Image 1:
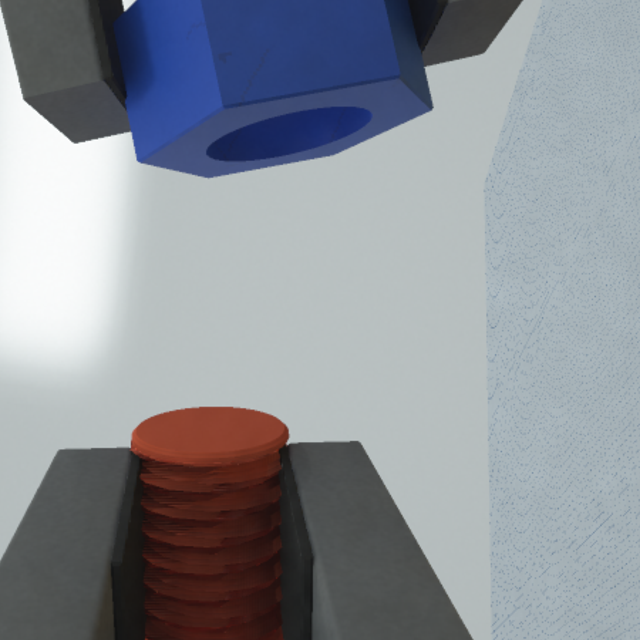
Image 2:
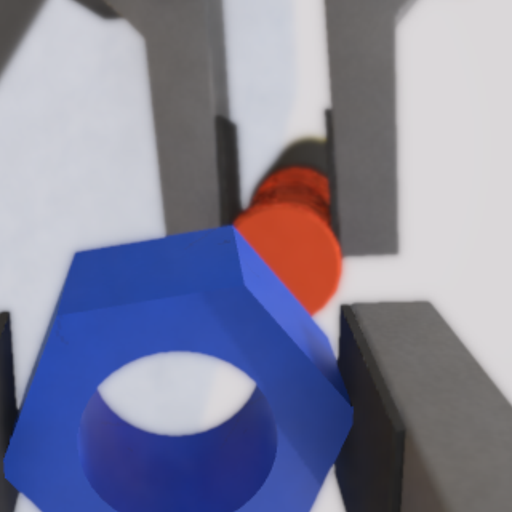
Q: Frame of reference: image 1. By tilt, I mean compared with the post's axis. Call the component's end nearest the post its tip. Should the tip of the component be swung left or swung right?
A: It should be swung left.

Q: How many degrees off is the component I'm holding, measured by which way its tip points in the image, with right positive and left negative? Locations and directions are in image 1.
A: 11°

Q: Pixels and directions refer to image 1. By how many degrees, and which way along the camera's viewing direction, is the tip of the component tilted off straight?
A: 11° toward the camera

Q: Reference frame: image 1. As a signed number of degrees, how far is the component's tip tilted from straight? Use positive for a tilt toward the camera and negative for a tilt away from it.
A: +11°

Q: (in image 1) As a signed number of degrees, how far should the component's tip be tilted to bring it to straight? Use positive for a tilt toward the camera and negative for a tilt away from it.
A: -11°

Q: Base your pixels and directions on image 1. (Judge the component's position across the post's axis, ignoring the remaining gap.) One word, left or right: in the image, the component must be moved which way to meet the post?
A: left

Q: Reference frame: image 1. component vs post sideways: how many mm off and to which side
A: 10.0 mm, right

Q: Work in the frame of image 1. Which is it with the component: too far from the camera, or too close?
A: Too far from the camera, 3.8 mm.

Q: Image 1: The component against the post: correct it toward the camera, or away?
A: toward the camera
